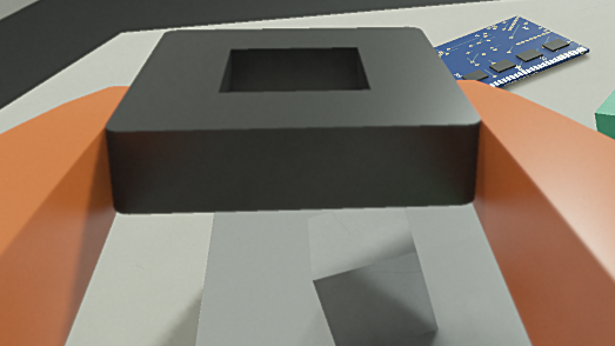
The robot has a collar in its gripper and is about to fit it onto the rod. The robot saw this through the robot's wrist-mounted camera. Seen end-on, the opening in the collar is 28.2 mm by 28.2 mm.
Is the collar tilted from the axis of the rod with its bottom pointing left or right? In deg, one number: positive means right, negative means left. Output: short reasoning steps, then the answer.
Bottom at (295, 136)
10 mm back along its center line: (295, 91)
If it were straight, that would be at (282, 95)
The difference has a component of 13.5 px right
At about 4.89 px/mm, that's 13.5 / 4.89 = 2.8 mm
Its rear end leans asin(2.8 / 10) = 16° that way, so its bottom points left
So: -16

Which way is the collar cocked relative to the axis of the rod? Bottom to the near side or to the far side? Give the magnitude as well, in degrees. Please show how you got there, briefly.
Bottom at (295, 136)
10 mm back along its center line: (295, 91)
If it were straight, that would be at (282, 95)
The difference has a component of 0.8 px to the far side
At about 1.93 px/mm, that's 0.8 / 1.93 = 0.4 mm
Its rear end leans asin(0.4 / 10) = 2° that way, so its bottom points to the near side
So: Near side, 2°

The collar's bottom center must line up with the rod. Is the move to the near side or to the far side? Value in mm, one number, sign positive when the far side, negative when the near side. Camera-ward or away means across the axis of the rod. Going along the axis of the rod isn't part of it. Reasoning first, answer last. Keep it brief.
Bottom at (295, 136), rod at (358, 233)
Gap along the axis ≈ 30.8 mm
Pushed straight on, it lands at (334, 252)
Its miss has a component of 9.6 px to the near side
Scale that way ≈ 2.64 px/mm
Offset = 9.6 / 2.64 = 3.6 mm
So: 3.6

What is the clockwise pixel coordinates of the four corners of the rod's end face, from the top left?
(307, 218), (399, 192), (417, 251), (312, 280)

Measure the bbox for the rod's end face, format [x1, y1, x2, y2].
[307, 192, 417, 280]

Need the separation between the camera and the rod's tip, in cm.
16.9 cm

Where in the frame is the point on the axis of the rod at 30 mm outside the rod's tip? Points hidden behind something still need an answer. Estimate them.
(323, 123)

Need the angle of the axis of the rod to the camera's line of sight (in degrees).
54°

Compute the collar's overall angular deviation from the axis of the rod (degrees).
16°
